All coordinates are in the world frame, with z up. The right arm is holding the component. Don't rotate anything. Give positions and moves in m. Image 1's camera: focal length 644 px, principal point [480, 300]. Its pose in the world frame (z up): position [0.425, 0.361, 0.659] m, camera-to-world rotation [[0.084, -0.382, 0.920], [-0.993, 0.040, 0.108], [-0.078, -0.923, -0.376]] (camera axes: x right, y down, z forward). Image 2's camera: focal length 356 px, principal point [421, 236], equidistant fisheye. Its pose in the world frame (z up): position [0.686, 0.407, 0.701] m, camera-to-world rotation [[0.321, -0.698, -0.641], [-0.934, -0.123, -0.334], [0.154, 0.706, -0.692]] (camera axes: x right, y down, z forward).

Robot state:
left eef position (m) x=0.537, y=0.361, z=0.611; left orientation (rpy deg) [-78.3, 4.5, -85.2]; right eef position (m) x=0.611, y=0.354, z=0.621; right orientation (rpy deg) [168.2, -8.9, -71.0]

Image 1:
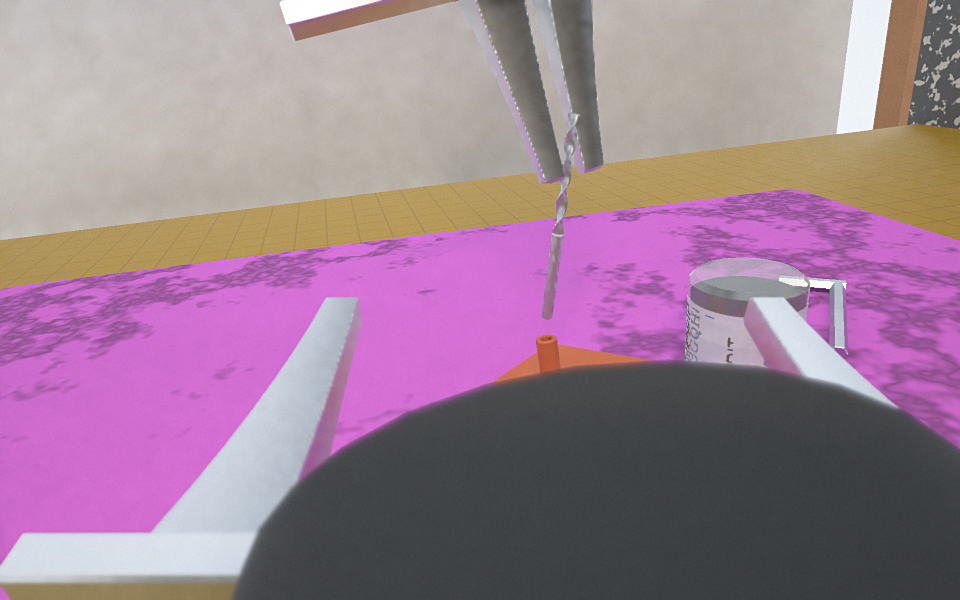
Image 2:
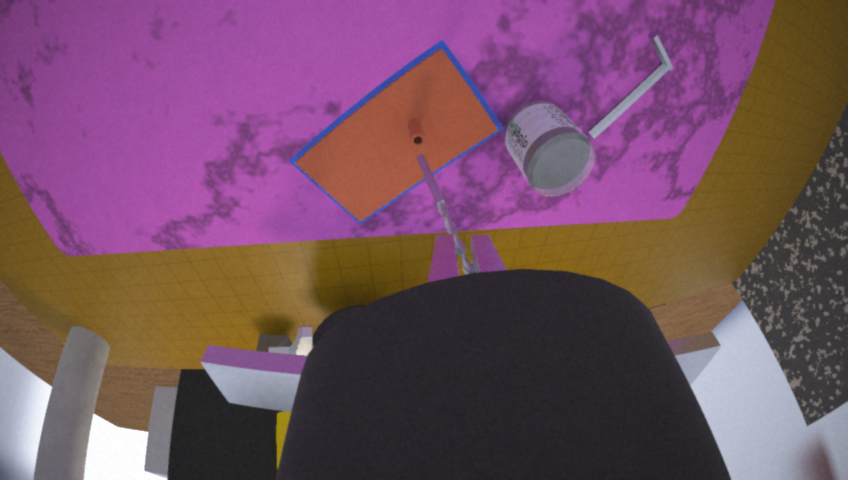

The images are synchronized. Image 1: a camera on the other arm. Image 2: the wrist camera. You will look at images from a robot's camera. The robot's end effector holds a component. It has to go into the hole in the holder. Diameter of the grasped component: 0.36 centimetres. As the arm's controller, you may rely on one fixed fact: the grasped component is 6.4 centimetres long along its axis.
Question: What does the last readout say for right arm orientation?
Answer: [168.2, -8.9, -71.0]
